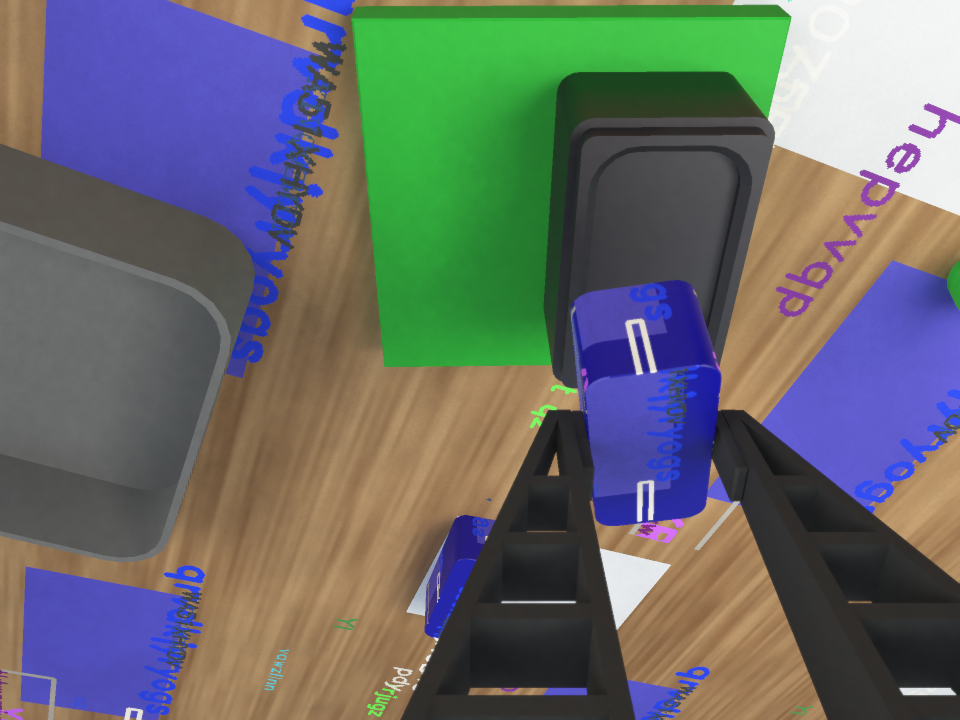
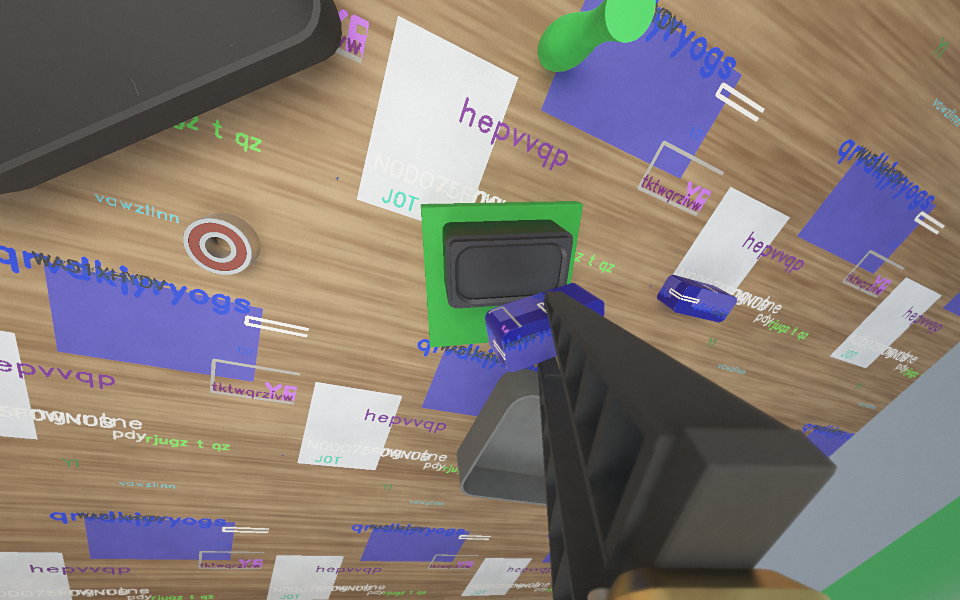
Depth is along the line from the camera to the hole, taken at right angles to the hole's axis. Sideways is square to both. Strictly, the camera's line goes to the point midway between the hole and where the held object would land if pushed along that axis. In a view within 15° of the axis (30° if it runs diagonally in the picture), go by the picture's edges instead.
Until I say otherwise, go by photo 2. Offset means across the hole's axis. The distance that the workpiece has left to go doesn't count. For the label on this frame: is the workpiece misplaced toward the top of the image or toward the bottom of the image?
Bottom

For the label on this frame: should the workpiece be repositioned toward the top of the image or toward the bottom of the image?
Top

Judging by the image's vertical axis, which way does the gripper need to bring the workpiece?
Up

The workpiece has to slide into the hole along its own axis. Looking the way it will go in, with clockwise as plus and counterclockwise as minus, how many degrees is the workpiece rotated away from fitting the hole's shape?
-9°

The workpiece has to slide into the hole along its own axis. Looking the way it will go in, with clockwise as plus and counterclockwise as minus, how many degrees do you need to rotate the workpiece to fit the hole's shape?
+9°

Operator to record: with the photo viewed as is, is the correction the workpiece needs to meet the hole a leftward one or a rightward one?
Leftward

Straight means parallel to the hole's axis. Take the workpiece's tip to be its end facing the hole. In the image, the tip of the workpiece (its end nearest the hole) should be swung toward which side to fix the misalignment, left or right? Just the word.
right

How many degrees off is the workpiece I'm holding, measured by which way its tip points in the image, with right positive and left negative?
-11°

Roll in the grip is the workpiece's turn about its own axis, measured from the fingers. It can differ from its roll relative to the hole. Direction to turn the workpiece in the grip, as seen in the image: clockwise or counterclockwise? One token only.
clockwise

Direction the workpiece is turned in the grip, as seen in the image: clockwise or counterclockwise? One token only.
counterclockwise
